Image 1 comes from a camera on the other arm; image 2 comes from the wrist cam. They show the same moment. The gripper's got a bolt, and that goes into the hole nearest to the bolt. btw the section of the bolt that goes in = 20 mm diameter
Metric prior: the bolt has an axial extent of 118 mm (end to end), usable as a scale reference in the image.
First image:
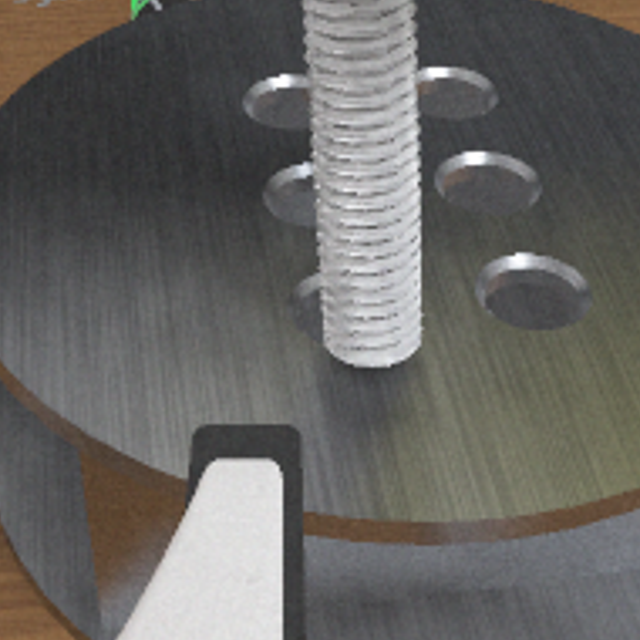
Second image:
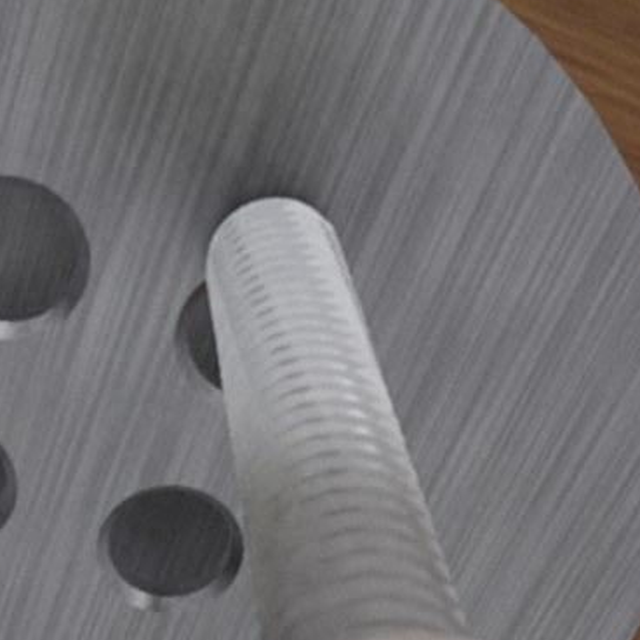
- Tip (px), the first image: [373, 339]
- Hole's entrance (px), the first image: [348, 306]
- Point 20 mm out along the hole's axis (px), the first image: [351, 229]
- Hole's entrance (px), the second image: [255, 339]
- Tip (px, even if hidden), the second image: [272, 259]
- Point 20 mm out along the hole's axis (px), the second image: [267, 391]
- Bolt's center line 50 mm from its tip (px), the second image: [316, 443]
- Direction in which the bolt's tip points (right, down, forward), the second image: [-0.02, -0.62, 0.78]
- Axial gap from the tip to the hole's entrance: 2.2 mm
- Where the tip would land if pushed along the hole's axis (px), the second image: [270, 254]
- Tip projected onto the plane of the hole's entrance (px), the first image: [372, 348]
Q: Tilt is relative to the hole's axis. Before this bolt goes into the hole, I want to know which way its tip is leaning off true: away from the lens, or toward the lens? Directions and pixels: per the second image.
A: Toward the lens
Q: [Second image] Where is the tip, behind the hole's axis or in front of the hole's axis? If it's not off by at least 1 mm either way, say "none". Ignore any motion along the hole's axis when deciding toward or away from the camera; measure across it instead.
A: In front
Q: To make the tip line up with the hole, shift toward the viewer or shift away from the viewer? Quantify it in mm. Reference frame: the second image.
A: Away, 12.3 mm
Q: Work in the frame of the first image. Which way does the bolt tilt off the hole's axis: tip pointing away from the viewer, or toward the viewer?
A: Toward
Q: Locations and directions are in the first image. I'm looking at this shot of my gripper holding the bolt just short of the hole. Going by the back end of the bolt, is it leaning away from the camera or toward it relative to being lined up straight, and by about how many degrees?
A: Away from the camera, 5.9°
